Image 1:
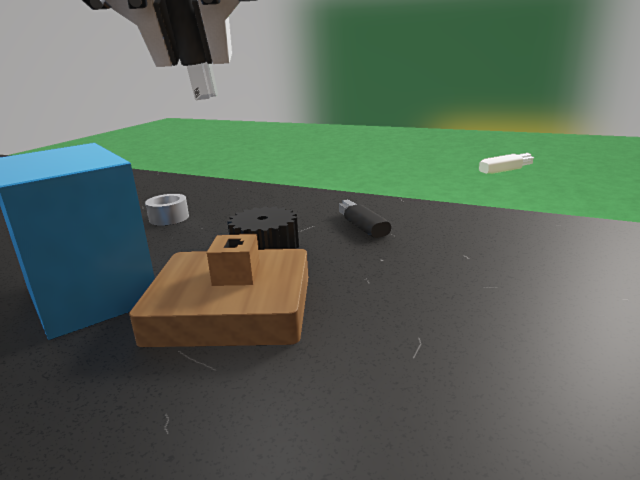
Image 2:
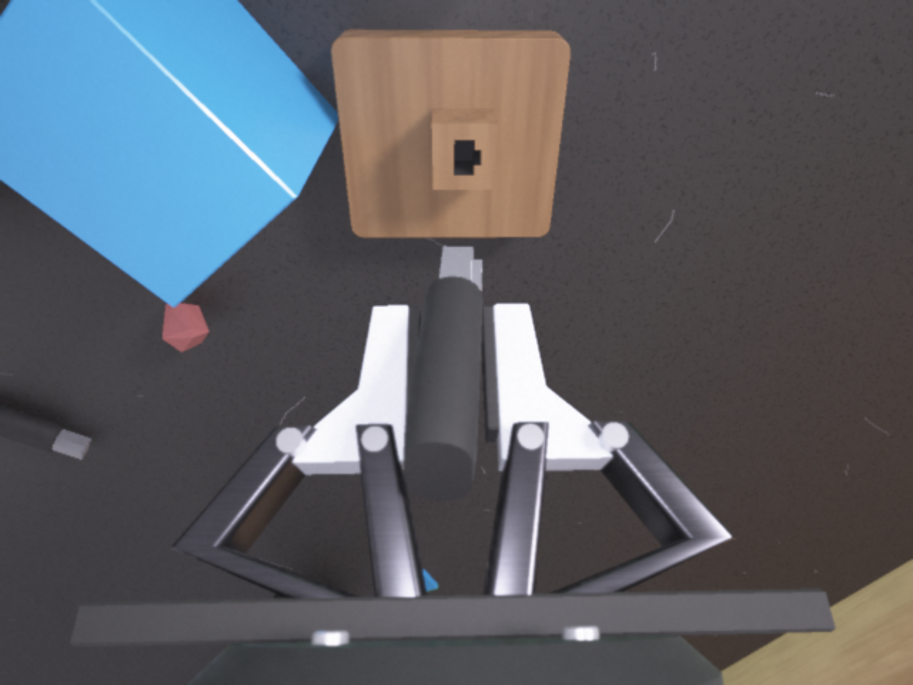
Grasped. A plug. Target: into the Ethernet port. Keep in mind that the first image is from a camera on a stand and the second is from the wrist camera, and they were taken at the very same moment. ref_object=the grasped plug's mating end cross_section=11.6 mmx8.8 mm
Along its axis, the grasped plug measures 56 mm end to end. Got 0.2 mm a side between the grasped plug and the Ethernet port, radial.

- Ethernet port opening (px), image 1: [232, 243]
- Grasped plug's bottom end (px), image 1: [205, 96]
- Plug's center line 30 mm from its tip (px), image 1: [188, 25]
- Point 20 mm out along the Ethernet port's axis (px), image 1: [227, 206]
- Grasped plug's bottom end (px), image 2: [458, 267]
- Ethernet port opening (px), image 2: [464, 157]
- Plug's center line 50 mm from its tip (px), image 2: [441, 440]
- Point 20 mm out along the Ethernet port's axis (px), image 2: [466, 179]
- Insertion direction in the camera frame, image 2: [-0.02, -0.61, 0.79]
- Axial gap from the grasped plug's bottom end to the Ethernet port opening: 73 mm
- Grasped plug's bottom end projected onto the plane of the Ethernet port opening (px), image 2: [454, 160]
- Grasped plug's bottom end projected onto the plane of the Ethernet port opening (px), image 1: [225, 243]
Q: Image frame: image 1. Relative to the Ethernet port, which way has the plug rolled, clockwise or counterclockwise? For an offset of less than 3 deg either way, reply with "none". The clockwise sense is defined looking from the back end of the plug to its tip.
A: none
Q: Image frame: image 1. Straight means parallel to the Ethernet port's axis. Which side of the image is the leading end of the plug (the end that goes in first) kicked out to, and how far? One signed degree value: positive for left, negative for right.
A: -5.6°
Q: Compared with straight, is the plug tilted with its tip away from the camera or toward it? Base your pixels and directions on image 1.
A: It's tilted with its tip away from the camera.
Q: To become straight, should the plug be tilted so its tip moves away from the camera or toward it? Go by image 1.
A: It should be tilted so its tip moves toward the camera.
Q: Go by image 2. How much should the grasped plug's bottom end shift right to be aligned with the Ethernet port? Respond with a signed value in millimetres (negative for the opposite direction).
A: 3
